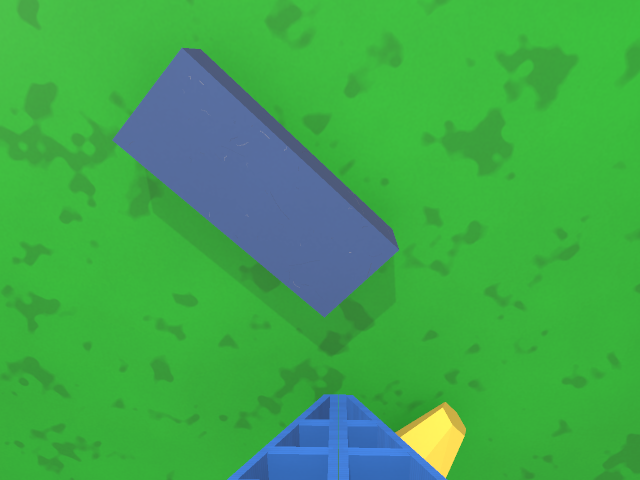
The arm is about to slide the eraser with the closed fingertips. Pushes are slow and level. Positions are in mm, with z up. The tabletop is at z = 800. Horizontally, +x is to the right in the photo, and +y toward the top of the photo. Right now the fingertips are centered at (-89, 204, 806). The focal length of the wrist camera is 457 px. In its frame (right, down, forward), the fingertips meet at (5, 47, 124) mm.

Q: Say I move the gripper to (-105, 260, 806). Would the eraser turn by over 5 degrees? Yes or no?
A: Yes

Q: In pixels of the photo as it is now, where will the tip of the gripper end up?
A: (271, 217)
